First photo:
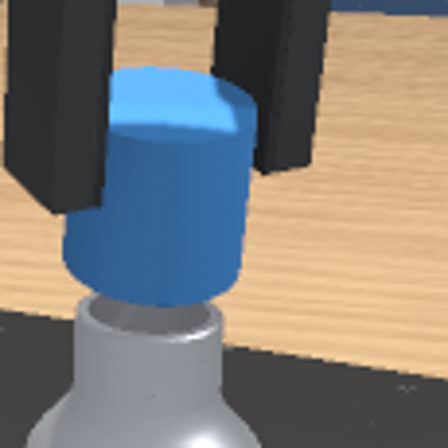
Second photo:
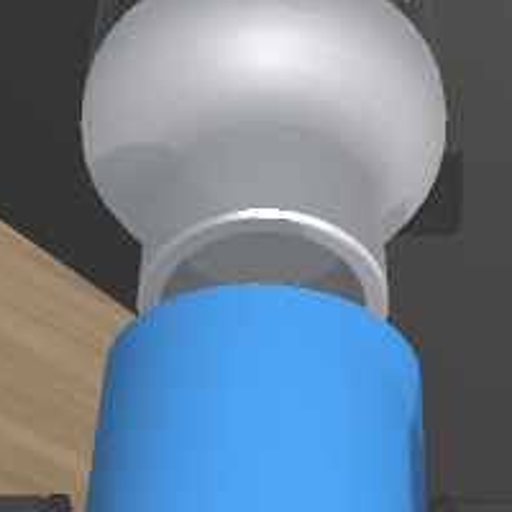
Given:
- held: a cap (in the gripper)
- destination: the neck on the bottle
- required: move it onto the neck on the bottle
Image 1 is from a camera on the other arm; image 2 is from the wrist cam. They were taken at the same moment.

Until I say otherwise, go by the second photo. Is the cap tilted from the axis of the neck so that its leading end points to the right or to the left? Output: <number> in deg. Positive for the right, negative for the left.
2
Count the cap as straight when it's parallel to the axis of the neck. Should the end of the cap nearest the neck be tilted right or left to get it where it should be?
left
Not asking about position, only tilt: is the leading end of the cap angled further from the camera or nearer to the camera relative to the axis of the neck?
nearer
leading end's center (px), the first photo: [150, 261]
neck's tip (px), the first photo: [148, 310]
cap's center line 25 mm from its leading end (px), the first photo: [162, 121]
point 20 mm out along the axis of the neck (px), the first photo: [152, 193]
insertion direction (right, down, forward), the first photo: [0.02, 0.97, 0.26]
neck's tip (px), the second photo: [263, 310]
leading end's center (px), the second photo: [262, 379]
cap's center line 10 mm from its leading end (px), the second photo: [257, 482]
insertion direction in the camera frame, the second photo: [-0.03, -0.49, 0.87]
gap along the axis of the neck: 8.4 mm
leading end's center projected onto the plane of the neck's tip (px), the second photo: [263, 310]
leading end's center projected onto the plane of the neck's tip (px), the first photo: [148, 310]
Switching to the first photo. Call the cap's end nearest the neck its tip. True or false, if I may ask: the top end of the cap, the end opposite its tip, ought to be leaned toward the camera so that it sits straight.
False
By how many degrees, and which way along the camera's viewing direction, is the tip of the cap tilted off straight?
9° away from the camera
